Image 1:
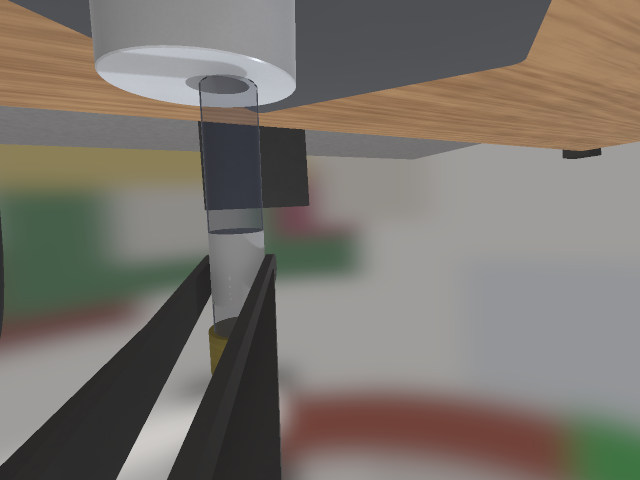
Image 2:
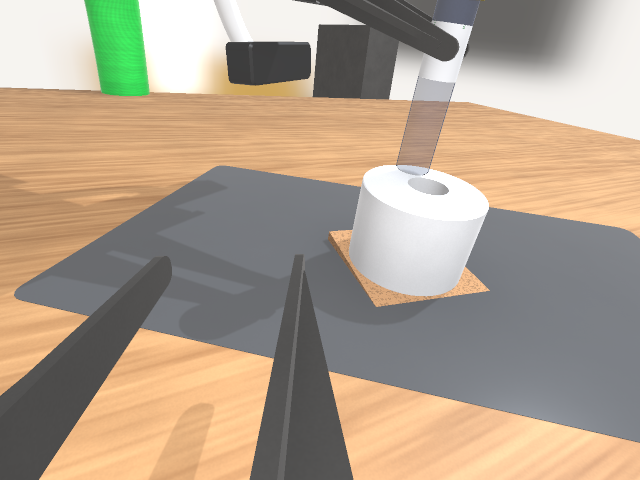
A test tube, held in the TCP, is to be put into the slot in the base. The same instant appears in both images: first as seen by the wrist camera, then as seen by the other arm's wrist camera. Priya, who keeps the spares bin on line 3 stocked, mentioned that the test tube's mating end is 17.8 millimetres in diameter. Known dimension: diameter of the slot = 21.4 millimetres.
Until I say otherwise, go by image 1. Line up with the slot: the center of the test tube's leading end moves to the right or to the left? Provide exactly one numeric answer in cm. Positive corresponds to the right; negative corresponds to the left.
-0.3
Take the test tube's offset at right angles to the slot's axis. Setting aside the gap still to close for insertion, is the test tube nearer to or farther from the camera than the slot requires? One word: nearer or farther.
nearer
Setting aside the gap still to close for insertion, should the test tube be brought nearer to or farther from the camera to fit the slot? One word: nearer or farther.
farther
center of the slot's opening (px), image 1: (218, 85)
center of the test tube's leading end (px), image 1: (228, 83)
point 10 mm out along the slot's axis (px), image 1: (219, 115)
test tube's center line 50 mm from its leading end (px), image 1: (236, 241)
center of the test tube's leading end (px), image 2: (411, 169)
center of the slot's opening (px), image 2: (428, 186)
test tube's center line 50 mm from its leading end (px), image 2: (439, 70)
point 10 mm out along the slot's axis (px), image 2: (433, 168)
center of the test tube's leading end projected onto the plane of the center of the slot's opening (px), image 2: (410, 174)
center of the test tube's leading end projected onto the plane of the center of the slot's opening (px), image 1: (228, 72)
